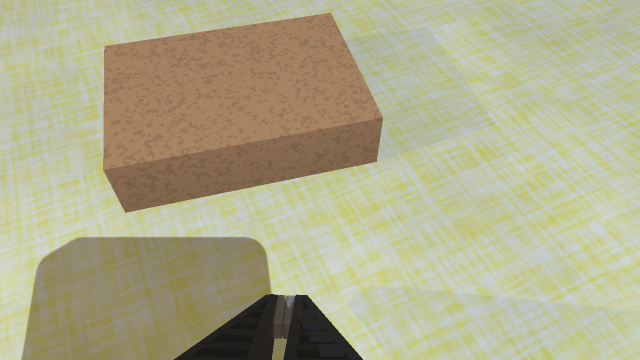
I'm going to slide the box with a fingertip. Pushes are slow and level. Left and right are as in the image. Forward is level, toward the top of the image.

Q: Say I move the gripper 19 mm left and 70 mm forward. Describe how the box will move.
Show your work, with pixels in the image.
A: The push goes from (286, 302) to (245, 129).
In the image, it goes mostly up.
The center of mass is at (238, 102).
The push's line passes through the center of mass.
Pushing up, through the center of mass, slides it with almost no turn.
Answer: It slides along with almost no turn.

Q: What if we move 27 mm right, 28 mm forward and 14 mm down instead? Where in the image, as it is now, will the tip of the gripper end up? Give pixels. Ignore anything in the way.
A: (368, 246)

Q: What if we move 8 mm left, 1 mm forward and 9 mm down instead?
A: (261, 312)

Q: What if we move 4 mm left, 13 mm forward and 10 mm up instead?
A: (272, 246)

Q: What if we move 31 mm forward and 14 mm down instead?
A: (292, 238)
